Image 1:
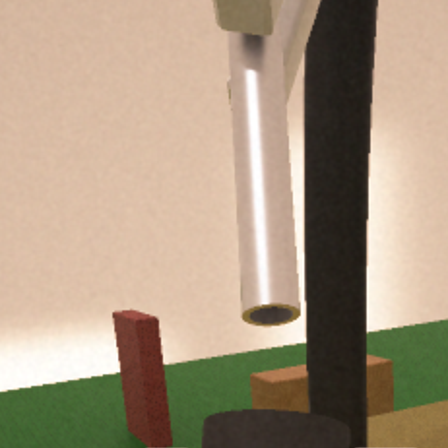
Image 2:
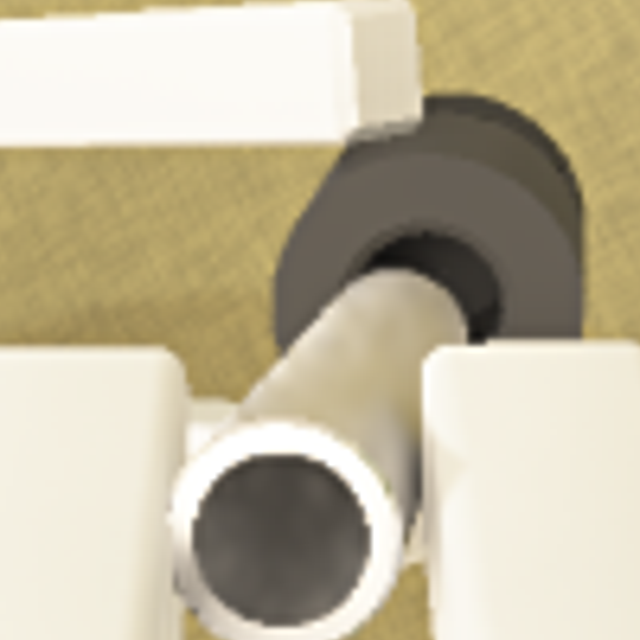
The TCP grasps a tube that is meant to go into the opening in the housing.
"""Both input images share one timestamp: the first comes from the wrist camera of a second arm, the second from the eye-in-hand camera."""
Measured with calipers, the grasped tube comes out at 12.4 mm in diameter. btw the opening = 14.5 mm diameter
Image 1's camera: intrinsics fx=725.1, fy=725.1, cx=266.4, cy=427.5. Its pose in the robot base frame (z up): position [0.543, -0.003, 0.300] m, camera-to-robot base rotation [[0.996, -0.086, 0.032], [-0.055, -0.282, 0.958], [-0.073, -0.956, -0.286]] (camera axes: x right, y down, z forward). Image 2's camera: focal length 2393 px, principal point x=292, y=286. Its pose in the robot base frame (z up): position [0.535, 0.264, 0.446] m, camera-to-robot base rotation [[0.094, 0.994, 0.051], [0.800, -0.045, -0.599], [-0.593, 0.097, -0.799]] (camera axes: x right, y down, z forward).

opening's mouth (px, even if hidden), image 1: x=276, y=427
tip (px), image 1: x=271, y=315
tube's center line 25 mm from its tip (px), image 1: x=264, y=207
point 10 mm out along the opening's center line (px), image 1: x=279, y=379
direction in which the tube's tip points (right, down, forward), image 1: [0.05, 0.97, -0.23]
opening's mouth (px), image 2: x=426, y=309
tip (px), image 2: x=395, y=343
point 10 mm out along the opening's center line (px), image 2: x=419, y=333
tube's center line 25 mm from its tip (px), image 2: x=371, y=384
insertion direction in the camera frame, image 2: [0.12, -0.21, 0.97]
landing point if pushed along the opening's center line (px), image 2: x=414, y=285
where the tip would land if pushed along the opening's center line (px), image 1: x=264, y=425
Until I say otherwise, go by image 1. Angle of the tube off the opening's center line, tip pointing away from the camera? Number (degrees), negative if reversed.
-1
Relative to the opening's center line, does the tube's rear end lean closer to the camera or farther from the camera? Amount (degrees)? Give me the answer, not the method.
1° farther
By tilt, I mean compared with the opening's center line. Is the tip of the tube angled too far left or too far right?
Too far right
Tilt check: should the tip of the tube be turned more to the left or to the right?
left
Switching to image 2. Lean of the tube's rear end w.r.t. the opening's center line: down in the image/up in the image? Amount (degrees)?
7° up
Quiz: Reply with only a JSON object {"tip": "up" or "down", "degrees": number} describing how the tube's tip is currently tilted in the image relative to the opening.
{"tip": "down", "degrees": 7}
